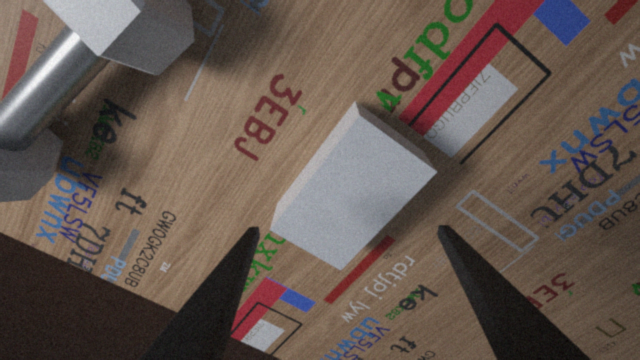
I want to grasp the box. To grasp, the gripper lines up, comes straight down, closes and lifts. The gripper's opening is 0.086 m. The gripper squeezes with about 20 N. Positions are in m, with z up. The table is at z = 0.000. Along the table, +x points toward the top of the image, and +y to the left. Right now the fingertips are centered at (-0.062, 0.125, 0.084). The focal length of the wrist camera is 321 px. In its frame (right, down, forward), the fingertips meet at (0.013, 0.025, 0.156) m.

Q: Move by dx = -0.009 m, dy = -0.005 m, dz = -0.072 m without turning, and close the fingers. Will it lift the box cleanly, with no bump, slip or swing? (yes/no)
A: yes

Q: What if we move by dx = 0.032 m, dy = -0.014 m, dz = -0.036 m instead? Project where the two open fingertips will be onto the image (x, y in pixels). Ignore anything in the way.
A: (292, 144) and (452, 141)

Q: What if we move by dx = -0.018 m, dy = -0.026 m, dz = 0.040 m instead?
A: (309, 328) and (528, 328)
